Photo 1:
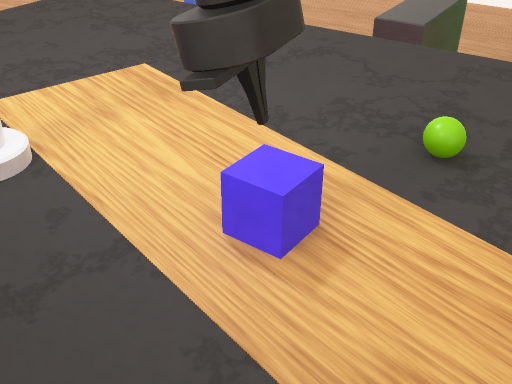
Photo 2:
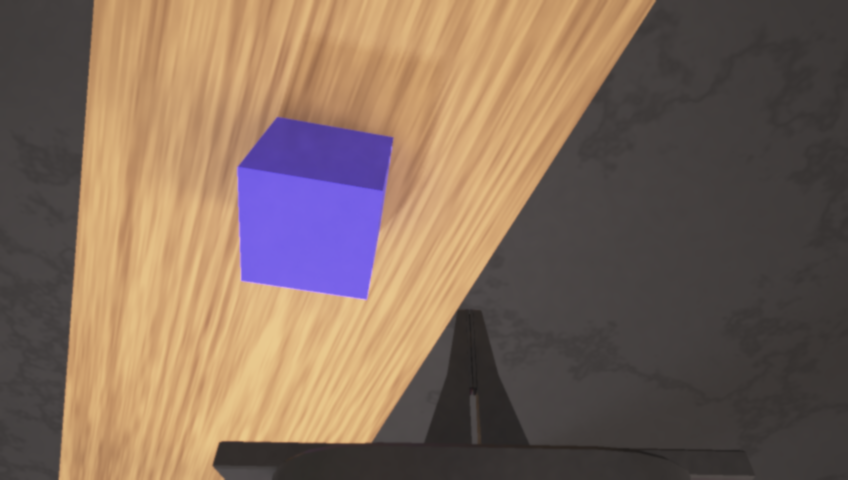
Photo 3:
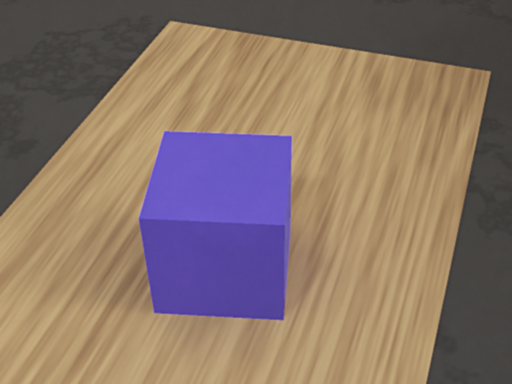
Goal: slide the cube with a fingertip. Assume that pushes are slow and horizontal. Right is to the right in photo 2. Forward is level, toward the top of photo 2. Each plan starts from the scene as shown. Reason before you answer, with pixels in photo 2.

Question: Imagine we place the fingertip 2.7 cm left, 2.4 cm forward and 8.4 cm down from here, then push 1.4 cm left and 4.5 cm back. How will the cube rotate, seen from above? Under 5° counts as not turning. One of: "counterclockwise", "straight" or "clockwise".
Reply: Center of mass: [320, 205]
Path: [394, 131] to [368, 223]
Looking along the push, its line passes 2.4 cm left of the center of mass.
Pushing on the left turns it clockwise.
Answer: clockwise

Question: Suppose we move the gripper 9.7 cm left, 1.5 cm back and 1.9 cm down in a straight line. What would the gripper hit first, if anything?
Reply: Path of the gripper's tip: [468, 313] to [185, 304]
Height above the table: 13.3 cm to 11.4 cm
Nothing is in the way.
Answer: Nothing

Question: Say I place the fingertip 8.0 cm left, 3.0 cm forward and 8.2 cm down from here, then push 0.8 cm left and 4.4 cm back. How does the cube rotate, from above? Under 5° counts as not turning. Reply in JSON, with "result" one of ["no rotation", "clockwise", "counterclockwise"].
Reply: Center of mass: [320, 205]
Path: [263, 117] to [263, 211]
Looking along the push, its line passes 2.2 cm right of the center of mass.
Pushing on the right turns it counterclockwise.
Answer: {"result": "counterclockwise"}
